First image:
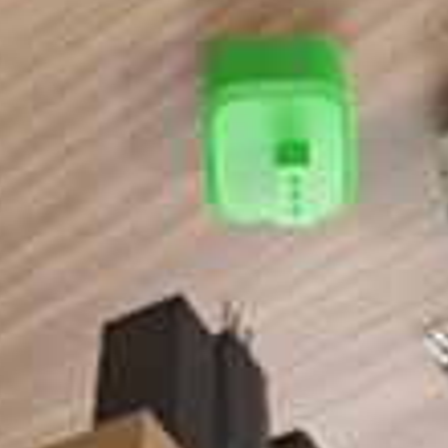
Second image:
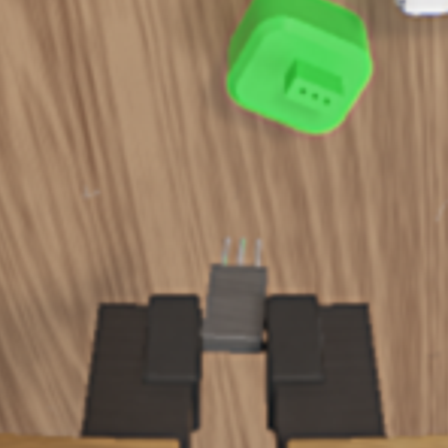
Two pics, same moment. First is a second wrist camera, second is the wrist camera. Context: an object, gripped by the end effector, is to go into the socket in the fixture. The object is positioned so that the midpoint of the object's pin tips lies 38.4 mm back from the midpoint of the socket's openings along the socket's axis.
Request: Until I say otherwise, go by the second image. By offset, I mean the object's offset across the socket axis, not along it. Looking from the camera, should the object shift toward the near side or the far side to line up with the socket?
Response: Near side
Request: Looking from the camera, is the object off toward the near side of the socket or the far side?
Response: Far side
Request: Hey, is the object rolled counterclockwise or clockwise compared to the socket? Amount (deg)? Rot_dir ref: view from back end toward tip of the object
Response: 26° counterclockwise
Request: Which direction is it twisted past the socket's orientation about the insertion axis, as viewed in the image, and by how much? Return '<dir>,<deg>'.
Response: counterclockwise,26
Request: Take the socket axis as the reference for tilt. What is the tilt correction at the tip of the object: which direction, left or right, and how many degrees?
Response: Left, 2°
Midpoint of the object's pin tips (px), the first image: (237, 314)
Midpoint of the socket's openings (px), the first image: (294, 196)
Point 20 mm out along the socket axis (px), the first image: (300, 282)
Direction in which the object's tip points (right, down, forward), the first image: [0.00, -0.35, 0.94]
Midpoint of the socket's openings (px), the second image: (314, 96)
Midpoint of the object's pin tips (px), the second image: (242, 240)
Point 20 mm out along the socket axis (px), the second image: (318, 160)
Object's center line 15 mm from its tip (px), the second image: (236, 304)
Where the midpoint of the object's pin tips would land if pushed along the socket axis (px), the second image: (246, 107)
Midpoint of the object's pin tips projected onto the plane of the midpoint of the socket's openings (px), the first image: (237, 138)
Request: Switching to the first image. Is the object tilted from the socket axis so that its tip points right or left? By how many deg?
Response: Can't tell exactly from this view: somewhere between 21° left and 13° right. I'd look again from closer, or from another side.
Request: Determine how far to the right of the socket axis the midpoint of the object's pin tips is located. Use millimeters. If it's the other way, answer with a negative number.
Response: -8
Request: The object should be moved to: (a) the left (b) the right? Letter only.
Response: b
